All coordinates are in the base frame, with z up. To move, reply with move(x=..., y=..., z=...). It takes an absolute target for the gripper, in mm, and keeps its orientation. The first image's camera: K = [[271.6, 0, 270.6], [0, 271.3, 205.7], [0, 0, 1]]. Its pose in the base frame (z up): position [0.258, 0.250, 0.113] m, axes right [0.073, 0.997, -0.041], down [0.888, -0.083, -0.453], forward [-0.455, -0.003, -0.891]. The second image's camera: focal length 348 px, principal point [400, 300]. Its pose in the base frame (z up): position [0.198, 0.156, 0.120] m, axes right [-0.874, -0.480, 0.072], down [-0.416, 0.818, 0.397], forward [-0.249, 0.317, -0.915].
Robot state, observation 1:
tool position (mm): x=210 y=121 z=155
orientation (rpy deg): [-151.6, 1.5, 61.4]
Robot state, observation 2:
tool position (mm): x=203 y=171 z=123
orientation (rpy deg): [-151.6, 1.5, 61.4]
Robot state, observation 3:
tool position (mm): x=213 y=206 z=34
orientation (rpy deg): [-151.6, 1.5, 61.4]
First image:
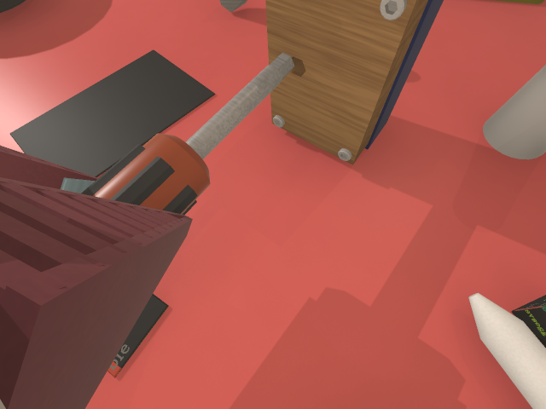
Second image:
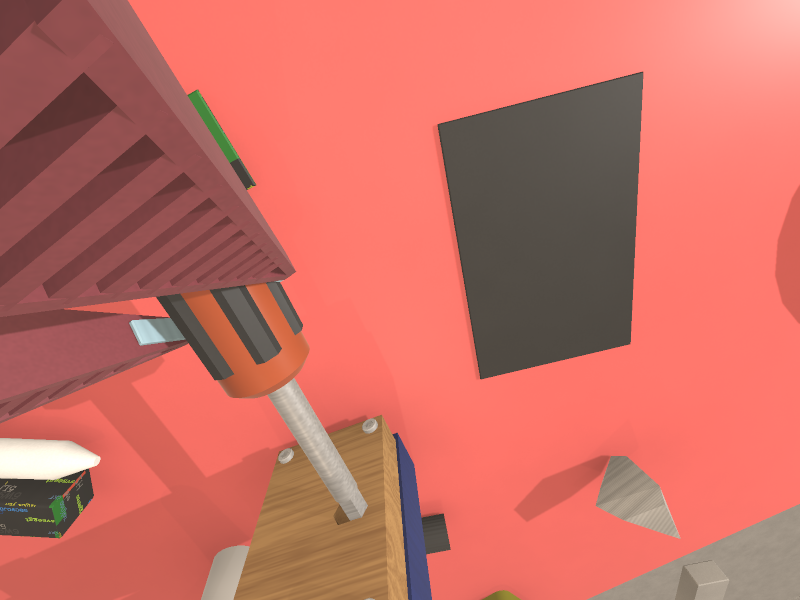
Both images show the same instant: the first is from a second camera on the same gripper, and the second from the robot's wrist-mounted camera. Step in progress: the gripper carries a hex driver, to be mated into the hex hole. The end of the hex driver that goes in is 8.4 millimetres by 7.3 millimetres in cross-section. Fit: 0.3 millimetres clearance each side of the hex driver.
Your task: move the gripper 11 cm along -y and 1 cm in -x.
move(x=203, y=96, z=34)
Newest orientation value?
[-151.6, 1.5, 61.4]
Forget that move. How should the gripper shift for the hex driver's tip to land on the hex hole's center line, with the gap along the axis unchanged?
move(x=216, y=210, z=33)
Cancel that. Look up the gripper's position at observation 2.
x=203 y=171 z=123
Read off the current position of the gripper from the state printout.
x=213 y=206 z=34
